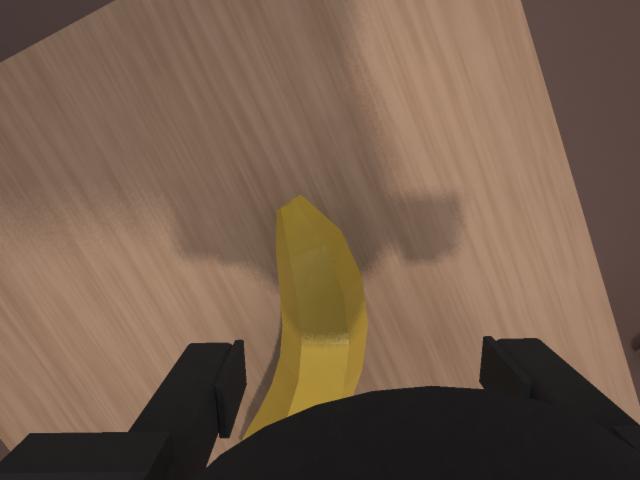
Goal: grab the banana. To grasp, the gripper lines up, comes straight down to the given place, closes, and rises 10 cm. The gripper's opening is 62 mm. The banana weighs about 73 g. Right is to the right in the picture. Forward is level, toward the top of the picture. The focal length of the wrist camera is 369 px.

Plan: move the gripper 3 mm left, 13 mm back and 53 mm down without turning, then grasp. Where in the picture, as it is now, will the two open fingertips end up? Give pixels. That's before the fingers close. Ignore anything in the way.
(265, 319) and (416, 316)

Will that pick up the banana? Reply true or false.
true
